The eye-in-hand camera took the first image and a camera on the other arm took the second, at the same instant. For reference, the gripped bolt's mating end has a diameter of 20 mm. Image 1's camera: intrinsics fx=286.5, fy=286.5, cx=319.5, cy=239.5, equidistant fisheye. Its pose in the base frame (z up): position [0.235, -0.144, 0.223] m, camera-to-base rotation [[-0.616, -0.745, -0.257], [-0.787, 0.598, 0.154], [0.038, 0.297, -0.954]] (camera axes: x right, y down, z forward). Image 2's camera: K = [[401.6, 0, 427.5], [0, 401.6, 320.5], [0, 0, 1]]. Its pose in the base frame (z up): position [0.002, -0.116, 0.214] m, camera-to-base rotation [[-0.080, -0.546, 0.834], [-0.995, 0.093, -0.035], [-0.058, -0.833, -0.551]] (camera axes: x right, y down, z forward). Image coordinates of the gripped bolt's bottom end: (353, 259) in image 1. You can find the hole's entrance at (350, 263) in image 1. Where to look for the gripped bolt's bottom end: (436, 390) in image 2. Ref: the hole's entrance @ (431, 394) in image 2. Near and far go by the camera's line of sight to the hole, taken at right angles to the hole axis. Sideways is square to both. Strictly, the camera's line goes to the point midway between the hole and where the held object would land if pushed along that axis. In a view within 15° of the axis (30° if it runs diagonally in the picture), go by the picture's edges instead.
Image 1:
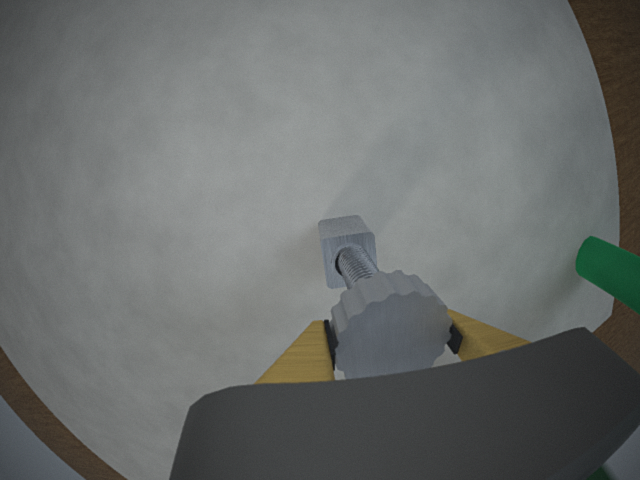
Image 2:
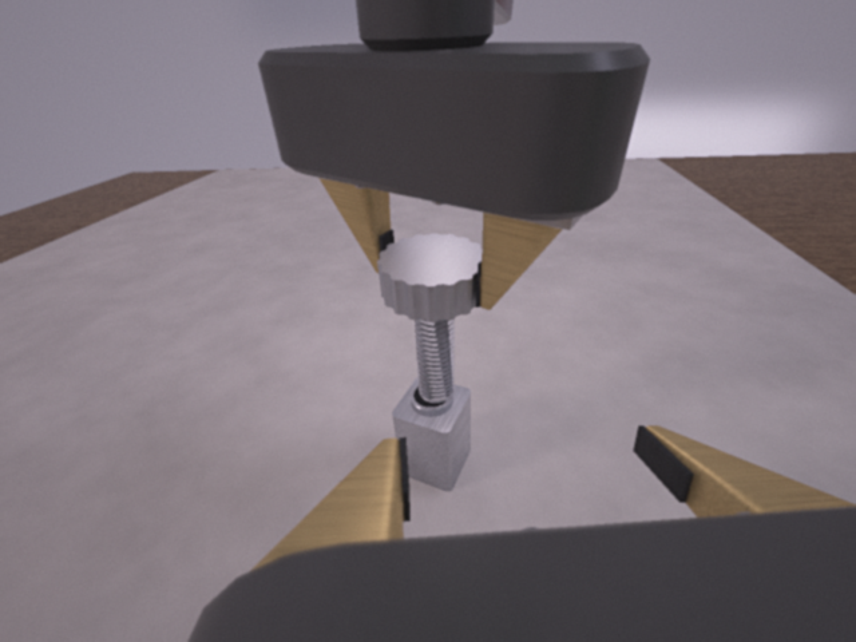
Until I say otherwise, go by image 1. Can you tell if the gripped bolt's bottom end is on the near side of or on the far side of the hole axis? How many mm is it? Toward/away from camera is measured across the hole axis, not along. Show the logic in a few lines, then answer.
Image 1: tip at (353, 259), hole at (350, 263)
Image 2: tip at (436, 390), hole at (431, 394)
Let g be the gap along the axis, d the offset away from image 1's camera, and s the offset to the right in image 1
s ≈ 2.4 mm
In image 1 it looks -1.8 mm out along the axis: 0.4 g + 0.92 d - 0.02 s = -1.8
In image 2 it looks 1.7 mm out along the axis: 0.72 g - 0.67 d - 0.17 s = 1.7
Solving: g = 0.8 mm, d = -2.3 mm
Answer: near side, 2.3 mm
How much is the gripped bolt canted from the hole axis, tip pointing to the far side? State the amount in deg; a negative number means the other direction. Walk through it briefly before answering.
If it were straight, the gripped bolt would be seen about 23° from end-on
It's seen about 26° from end-on
Its rear end leans 26 - 23 = 3° to the far side, so its tip points to the near side
Answer: -3
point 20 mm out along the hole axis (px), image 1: (355, 276)
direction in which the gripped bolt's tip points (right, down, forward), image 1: [-0.09, -0.33, 0.94]
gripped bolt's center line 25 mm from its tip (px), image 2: (435, 357)
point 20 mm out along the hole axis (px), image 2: (429, 366)
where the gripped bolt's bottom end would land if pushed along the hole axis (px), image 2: (436, 391)
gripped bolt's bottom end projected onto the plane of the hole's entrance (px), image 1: (352, 258)
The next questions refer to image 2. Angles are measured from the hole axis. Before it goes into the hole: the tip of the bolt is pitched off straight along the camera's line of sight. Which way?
Away from the lens
